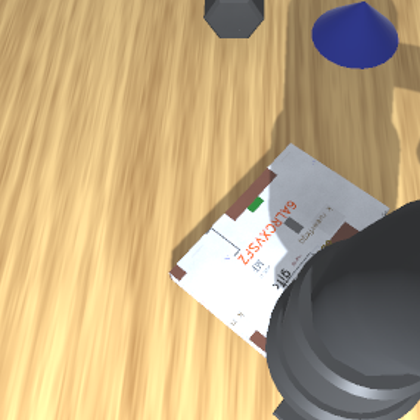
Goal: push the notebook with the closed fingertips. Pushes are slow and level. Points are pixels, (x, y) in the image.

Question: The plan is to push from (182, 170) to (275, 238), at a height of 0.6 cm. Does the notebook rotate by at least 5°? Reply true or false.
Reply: false

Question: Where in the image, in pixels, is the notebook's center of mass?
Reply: (281, 242)

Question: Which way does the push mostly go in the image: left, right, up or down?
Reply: right
